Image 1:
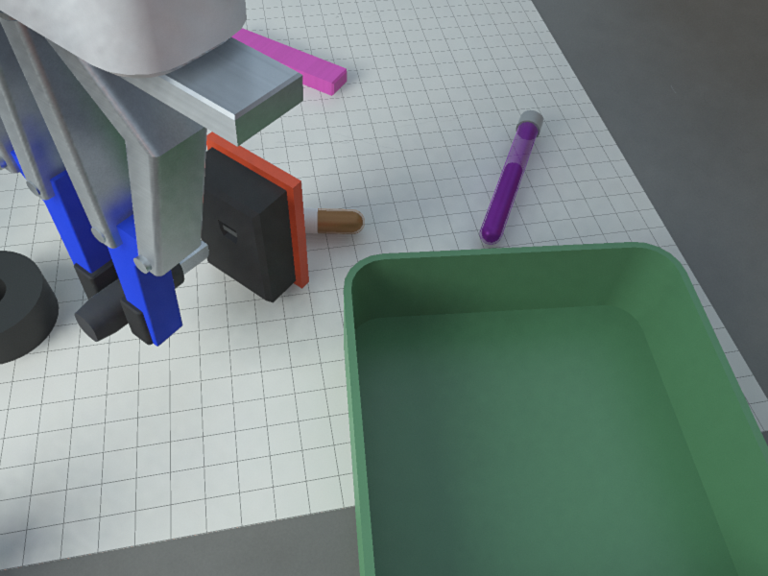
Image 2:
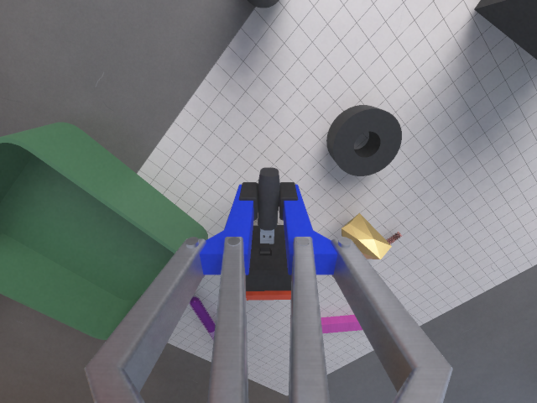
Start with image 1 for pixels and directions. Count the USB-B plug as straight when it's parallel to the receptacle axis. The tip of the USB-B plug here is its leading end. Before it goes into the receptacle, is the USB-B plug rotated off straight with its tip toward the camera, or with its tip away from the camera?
It's rotated with its tip away from the camera.
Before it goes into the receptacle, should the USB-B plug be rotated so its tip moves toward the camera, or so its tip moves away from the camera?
It should be rotated so its tip moves toward the camera.
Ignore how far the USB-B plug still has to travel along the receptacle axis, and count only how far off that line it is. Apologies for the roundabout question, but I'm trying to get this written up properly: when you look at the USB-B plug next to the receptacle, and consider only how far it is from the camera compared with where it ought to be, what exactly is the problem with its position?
It's too close to the camera
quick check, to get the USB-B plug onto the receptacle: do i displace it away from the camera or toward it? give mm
away from the camera, 1.5 mm
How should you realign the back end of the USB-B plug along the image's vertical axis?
Tilt it down
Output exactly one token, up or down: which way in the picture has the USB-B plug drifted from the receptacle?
up
